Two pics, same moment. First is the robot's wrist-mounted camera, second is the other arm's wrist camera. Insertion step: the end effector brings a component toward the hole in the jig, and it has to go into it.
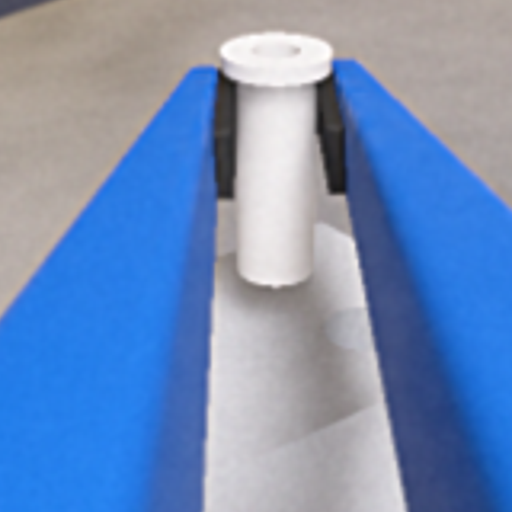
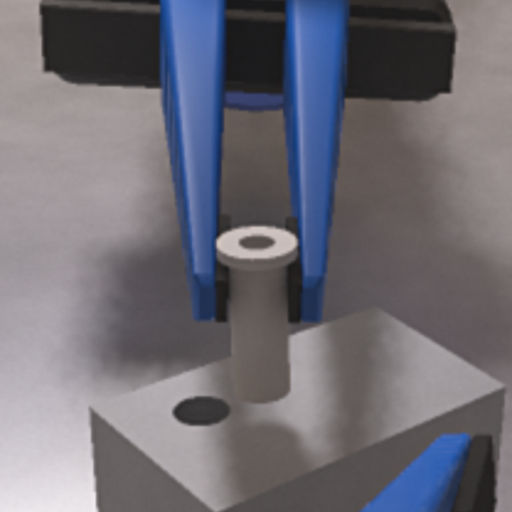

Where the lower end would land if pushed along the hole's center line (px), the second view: [262, 421]
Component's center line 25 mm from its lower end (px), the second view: [257, 255]
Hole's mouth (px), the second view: [201, 410]
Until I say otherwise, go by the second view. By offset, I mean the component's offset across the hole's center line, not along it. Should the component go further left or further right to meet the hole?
left
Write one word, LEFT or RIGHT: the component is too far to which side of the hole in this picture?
RIGHT
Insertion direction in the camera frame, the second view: [-0.10, 0.88, 0.46]
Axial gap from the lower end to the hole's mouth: 6.4 mm
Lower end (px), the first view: [275, 265]
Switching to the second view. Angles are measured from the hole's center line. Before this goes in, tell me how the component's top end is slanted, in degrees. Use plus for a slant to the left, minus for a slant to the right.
+2°
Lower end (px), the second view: [262, 389]
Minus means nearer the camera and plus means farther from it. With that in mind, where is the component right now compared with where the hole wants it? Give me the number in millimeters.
-3.9 mm
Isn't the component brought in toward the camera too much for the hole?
Yes
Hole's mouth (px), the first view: [363, 328]
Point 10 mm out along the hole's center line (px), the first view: [362, 250]
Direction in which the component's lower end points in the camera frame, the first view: [0.00, 0.97, 0.24]
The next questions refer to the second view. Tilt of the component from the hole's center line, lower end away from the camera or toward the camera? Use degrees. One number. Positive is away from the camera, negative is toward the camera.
-2
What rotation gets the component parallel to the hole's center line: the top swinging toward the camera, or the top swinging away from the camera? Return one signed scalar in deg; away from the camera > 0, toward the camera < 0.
-2
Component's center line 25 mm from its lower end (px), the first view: [276, 69]
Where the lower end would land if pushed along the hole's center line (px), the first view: [276, 314]
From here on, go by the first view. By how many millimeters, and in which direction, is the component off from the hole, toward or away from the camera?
3.1 mm away from the camera
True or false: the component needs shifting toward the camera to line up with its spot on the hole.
True
